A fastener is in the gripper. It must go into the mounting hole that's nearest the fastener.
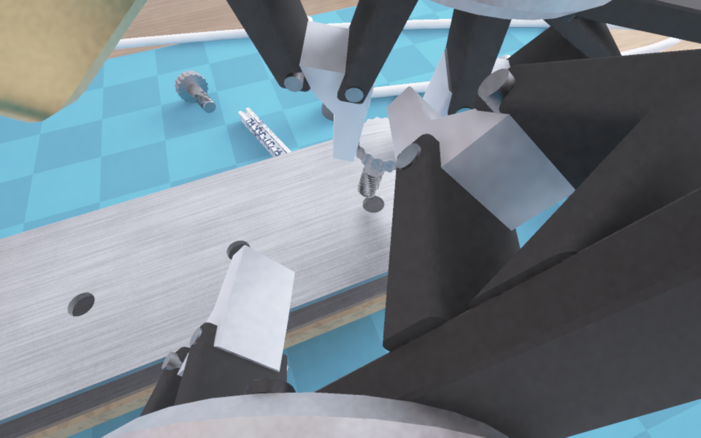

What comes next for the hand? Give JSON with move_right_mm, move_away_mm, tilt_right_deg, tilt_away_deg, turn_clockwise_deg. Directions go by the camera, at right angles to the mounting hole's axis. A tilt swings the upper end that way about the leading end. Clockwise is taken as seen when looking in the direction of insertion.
{"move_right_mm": 2.7, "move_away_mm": 0.1, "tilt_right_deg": -12, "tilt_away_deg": 5, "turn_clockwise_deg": 0}
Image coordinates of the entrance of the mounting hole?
(373, 204)
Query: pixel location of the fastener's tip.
(366, 189)
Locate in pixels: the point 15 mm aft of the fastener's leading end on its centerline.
(375, 166)
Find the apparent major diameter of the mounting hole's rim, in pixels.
22 px
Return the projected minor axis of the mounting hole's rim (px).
17 px
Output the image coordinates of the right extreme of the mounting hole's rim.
(384, 204)
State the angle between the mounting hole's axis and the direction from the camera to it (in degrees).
38.5°
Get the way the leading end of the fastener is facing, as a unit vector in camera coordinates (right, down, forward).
[-0.17, 0.50, 0.85]
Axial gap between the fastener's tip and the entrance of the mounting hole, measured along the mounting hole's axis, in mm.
9.0 mm
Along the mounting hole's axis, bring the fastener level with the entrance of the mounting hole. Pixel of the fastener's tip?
(366, 204)
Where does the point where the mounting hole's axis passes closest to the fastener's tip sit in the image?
(373, 189)
